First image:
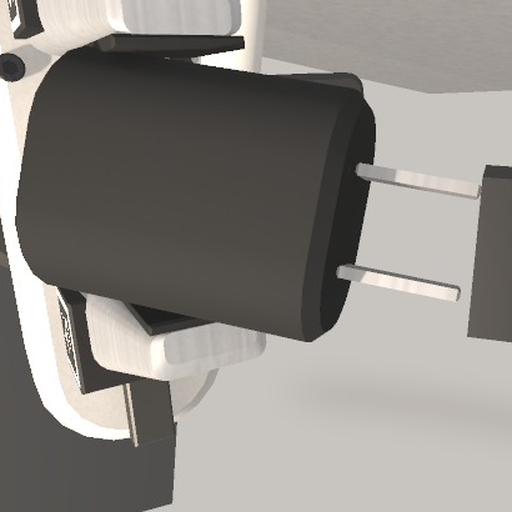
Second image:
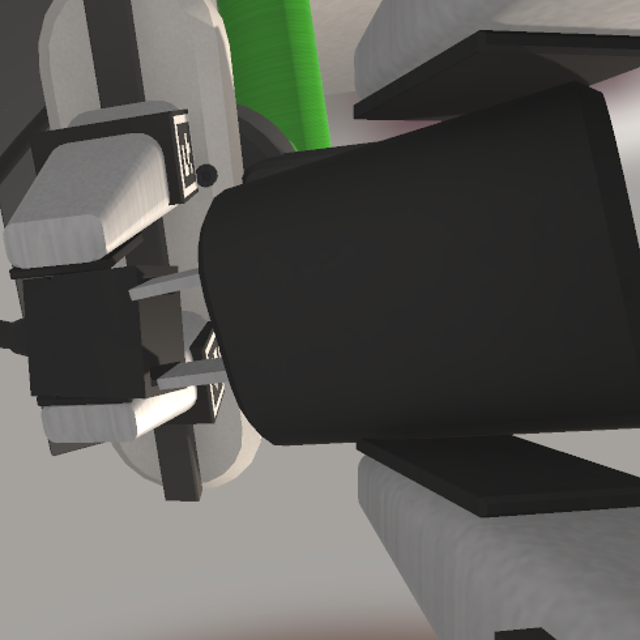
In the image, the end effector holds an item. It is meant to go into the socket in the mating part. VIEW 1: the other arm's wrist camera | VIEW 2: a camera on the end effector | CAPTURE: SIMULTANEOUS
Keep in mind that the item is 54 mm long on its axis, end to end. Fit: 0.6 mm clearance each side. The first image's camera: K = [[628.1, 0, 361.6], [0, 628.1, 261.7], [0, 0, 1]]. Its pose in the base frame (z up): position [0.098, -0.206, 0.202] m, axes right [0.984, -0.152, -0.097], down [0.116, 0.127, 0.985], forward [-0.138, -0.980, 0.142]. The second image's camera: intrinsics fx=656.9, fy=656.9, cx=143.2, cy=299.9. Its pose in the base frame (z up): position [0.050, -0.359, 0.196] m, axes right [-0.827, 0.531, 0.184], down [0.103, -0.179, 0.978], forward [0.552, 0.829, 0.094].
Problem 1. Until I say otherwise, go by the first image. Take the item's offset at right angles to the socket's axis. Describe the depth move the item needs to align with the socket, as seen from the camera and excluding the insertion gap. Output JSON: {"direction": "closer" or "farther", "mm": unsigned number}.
{"direction": "closer", "mm": 3.4}

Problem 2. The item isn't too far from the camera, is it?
Yes, it is.

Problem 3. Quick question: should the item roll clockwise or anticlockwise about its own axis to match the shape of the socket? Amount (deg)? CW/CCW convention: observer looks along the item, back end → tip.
clockwise, 14°

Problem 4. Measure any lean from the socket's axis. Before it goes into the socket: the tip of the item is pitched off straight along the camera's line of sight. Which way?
Away from the lens

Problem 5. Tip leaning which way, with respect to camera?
Away from the camera.

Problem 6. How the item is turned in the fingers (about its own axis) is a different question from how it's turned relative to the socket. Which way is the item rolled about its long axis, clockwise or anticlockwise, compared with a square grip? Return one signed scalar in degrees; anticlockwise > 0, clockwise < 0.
14
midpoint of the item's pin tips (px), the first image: (470, 243)
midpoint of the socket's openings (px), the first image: (476, 248)
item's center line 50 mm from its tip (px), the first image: (101, 173)
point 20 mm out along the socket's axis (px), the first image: (313, 232)
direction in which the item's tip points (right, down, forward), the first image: [0.97, 0.19, -0.15]
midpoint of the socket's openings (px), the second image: (162, 329)
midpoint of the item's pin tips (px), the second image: (154, 333)
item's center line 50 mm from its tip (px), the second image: (583, 256)
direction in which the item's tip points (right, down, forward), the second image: [-0.80, 0.17, 0.58]
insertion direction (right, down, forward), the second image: [-0.80, 0.07, 0.60]
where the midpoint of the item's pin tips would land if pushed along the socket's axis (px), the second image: (149, 333)
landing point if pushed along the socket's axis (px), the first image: (477, 244)

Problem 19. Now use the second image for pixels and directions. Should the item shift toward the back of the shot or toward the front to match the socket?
Toward the back

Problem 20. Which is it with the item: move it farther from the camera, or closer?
Move it farther from the camera, 3.4 mm.

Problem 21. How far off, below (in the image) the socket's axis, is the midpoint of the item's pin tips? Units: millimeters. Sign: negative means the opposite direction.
0.5
